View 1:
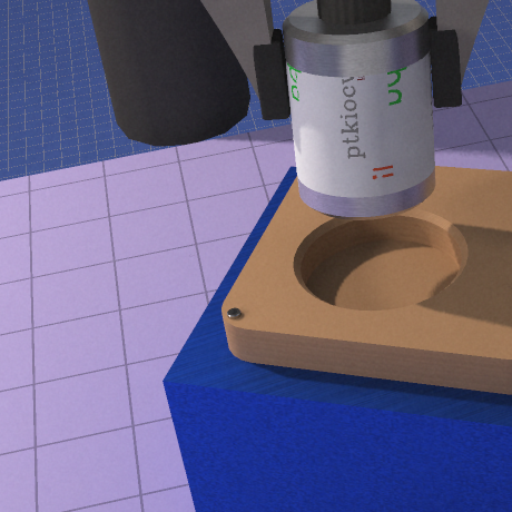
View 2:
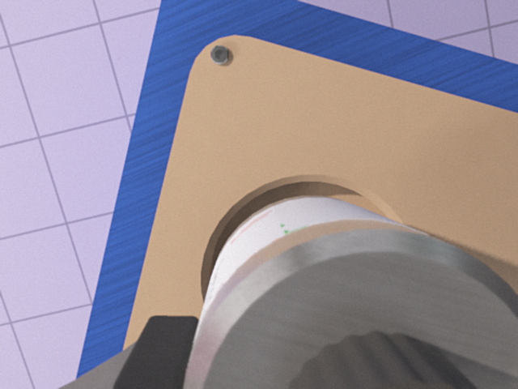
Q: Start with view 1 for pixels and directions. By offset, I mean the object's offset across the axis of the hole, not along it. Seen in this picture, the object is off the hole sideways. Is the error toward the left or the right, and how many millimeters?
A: Toward the left, 1.7 mm
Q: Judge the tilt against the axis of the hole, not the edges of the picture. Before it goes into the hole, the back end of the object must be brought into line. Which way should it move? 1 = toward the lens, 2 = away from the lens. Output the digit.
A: 1
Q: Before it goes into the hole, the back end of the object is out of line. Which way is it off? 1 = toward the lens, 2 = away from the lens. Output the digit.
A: 2
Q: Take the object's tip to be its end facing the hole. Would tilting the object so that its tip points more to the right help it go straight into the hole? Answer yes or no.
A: yes
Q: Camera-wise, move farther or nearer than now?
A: Nearer
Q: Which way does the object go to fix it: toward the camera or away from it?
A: Toward the camera, 5.2 mm.
